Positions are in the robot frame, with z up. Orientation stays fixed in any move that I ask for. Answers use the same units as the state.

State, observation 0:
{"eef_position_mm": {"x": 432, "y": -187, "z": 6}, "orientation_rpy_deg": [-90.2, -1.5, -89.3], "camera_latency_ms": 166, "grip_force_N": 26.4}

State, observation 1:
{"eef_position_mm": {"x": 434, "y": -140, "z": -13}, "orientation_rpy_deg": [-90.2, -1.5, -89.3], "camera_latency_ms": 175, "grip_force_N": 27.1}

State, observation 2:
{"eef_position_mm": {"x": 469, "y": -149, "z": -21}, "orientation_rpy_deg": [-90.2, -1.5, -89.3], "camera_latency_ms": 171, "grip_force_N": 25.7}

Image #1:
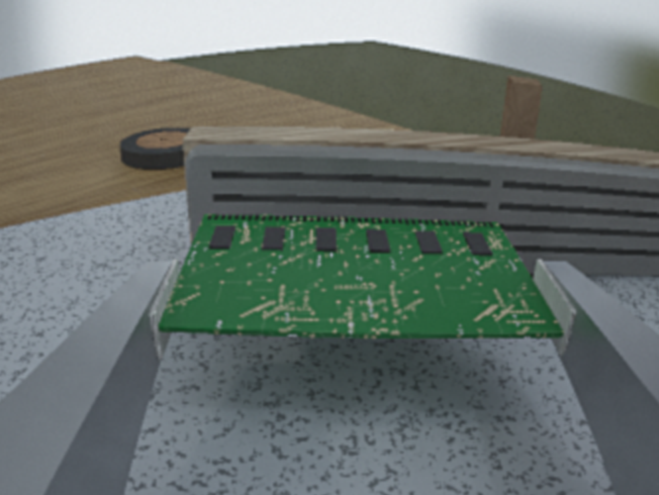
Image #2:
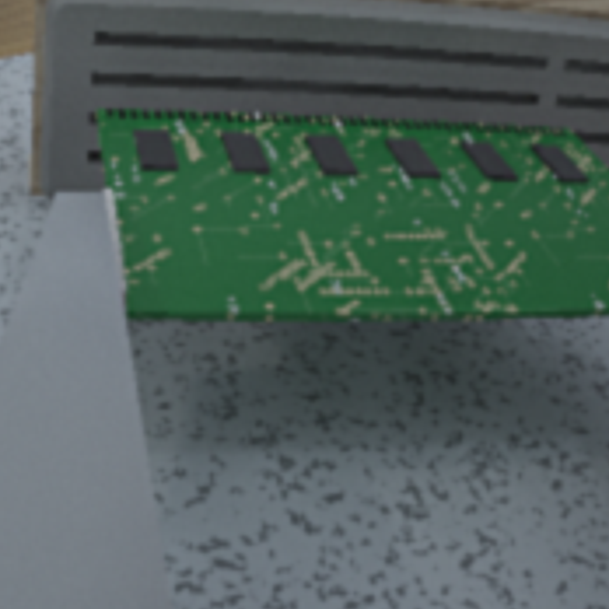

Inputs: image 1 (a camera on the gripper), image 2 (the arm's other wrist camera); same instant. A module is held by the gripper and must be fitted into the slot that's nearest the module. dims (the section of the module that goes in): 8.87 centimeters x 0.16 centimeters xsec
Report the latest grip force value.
25.7 N
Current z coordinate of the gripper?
-21
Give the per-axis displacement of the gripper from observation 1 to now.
{"x": 35, "y": -9, "z": -8}
